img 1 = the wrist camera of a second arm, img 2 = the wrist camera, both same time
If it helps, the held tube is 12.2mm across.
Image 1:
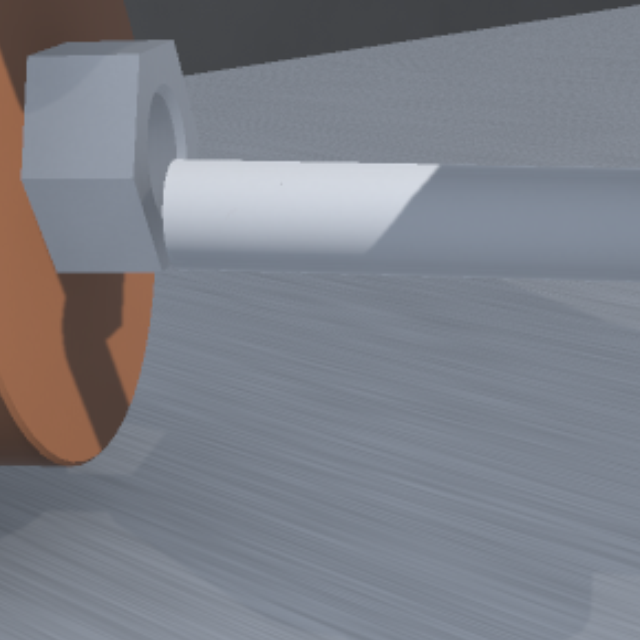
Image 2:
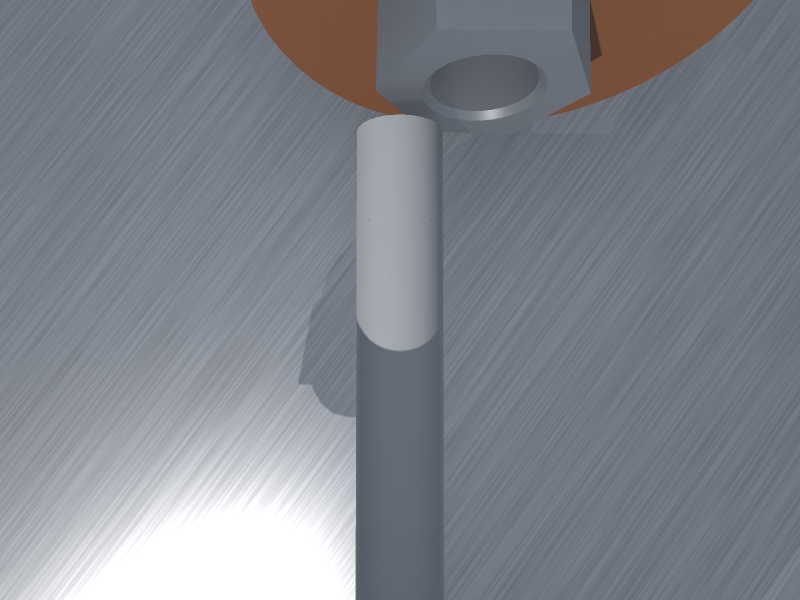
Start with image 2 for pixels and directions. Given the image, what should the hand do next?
Move the held tube 11.3 mm right and 3.9 mm to the near side. Then guide it straight in.
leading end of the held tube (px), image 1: (177, 215)
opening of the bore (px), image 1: (168, 155)
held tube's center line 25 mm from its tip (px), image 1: (392, 220)
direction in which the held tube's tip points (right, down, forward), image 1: [-0.99, -0.06, 0.12]
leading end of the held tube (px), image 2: (399, 133)
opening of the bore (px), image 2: (483, 92)
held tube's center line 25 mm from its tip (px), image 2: (399, 309)
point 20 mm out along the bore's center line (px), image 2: (482, 241)
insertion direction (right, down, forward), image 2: [0.02, -1.00, 0.06]
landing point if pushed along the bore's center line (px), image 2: (400, 108)
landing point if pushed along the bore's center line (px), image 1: (146, 215)

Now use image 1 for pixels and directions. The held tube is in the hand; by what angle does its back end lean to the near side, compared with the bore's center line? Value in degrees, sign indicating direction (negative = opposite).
-1
